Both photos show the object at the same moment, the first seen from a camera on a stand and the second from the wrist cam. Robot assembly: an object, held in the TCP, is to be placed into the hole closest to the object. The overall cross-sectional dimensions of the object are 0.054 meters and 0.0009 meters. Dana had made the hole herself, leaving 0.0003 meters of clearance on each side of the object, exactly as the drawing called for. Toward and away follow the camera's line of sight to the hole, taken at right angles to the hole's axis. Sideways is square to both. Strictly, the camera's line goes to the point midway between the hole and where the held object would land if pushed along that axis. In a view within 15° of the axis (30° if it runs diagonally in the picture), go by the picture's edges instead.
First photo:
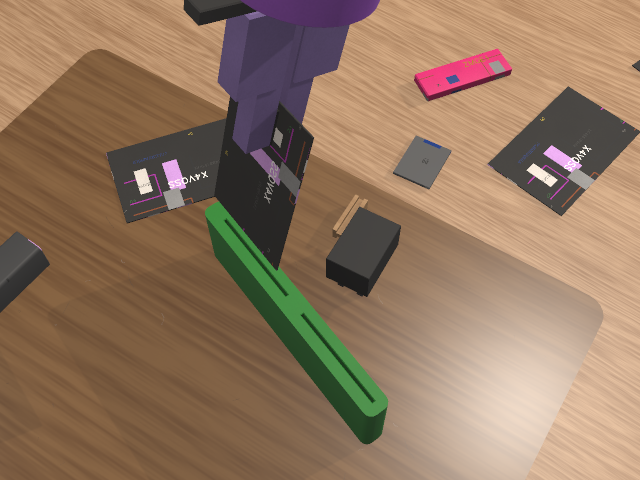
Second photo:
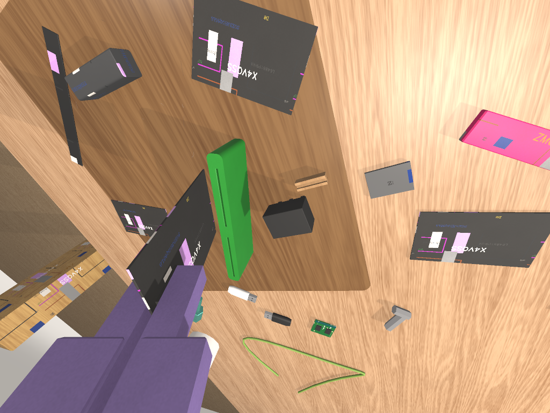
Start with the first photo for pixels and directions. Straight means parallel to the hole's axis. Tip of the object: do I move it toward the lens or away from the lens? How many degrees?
Away from the lens, 7°

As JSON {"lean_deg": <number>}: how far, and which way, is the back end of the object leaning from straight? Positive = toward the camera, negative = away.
{"lean_deg": -7}

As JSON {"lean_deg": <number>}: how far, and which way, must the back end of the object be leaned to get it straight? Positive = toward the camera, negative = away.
{"lean_deg": 7}

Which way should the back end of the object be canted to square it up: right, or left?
It should be canted left.

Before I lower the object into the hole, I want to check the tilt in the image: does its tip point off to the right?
No

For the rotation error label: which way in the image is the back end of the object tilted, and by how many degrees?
Right, 14°

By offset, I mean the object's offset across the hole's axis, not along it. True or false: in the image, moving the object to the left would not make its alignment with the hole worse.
False

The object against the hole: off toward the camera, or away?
away
